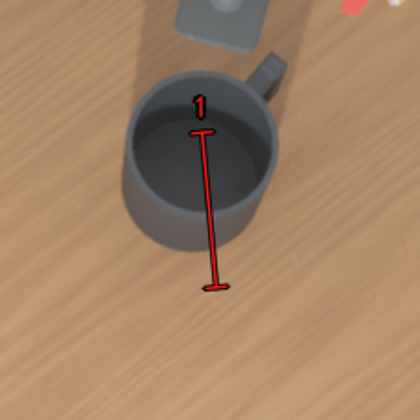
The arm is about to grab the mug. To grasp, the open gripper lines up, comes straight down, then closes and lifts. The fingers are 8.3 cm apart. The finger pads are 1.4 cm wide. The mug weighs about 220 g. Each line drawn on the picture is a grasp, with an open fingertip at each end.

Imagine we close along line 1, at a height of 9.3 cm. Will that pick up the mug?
No.
